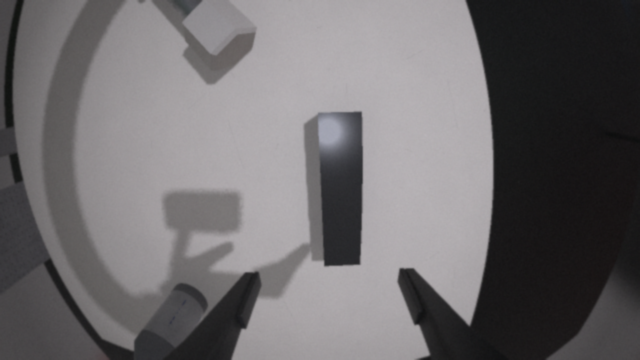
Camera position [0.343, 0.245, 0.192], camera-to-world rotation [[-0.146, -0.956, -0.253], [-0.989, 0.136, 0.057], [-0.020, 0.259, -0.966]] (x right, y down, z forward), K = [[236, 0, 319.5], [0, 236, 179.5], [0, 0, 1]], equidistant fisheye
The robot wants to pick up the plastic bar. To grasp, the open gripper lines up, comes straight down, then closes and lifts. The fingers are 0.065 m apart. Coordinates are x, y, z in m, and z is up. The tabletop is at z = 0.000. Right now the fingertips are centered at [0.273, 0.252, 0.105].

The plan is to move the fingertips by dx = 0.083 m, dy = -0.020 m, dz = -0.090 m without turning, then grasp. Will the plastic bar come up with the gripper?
No.

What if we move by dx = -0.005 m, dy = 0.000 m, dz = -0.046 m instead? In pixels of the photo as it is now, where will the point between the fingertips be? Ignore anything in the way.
[329, 239]

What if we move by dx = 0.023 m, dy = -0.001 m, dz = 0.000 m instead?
[325, 237]
